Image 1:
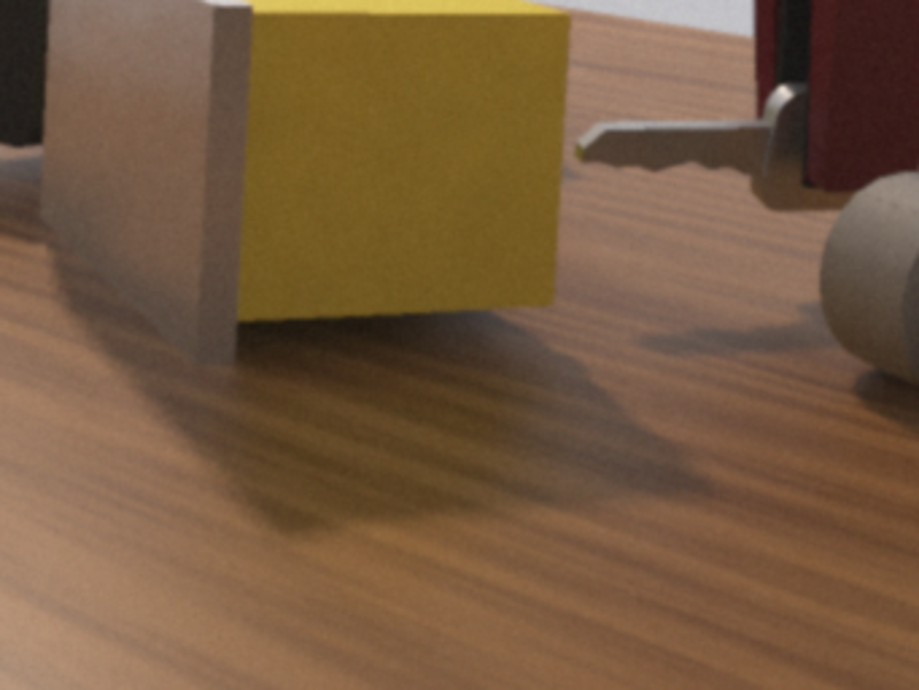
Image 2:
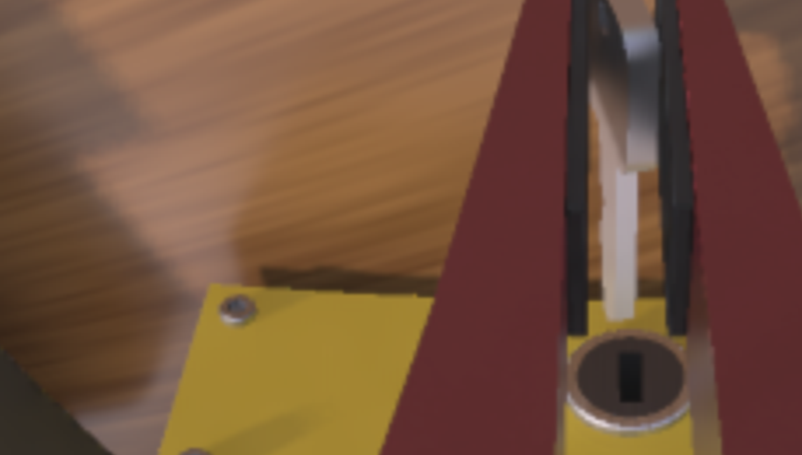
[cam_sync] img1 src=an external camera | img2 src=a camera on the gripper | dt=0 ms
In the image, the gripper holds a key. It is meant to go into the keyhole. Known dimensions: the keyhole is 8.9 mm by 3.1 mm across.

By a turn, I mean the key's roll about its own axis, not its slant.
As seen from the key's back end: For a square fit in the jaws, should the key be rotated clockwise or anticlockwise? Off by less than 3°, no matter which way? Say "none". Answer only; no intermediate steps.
clockwise
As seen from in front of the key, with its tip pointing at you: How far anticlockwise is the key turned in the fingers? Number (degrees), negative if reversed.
-15
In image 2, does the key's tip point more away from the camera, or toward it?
away
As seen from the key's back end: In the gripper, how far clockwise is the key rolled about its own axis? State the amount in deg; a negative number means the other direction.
-15
